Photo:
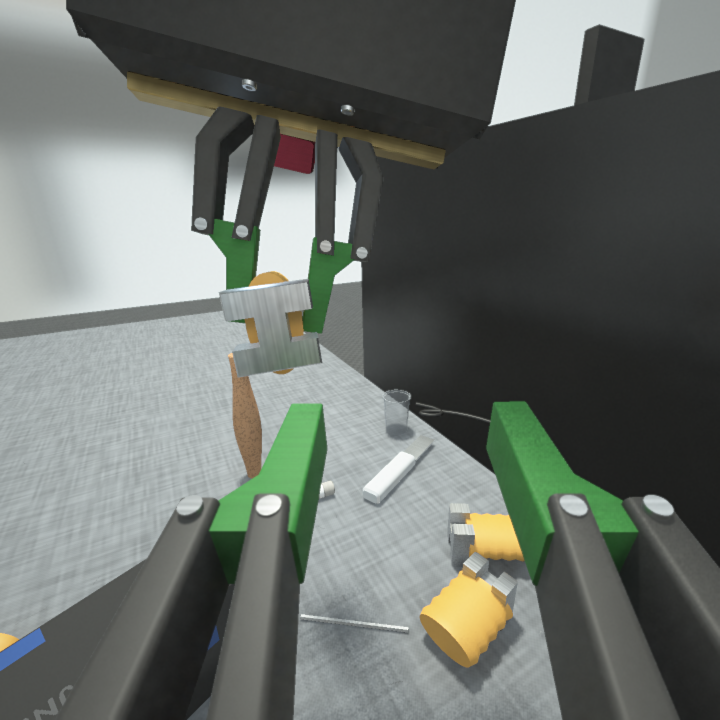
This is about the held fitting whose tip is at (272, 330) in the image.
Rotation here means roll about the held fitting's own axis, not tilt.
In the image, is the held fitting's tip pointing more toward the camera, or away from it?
Toward
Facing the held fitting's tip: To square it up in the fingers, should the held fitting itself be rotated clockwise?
Yes
